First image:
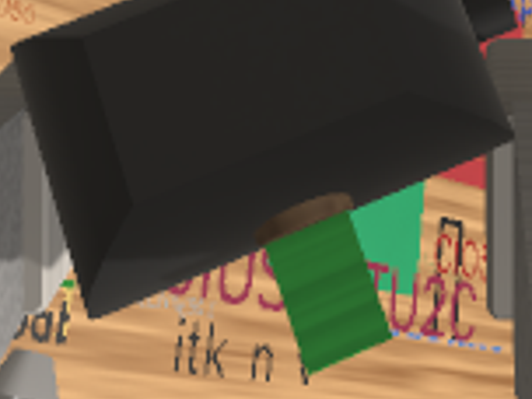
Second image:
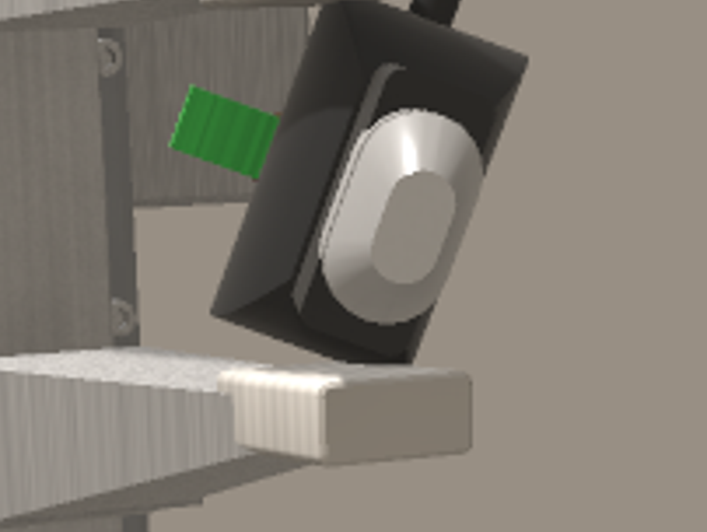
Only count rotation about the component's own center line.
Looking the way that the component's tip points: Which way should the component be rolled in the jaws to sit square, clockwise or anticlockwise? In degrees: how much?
23° clockwise

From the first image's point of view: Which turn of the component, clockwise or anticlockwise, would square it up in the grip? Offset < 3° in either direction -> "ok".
Clockwise

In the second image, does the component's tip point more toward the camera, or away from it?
Toward
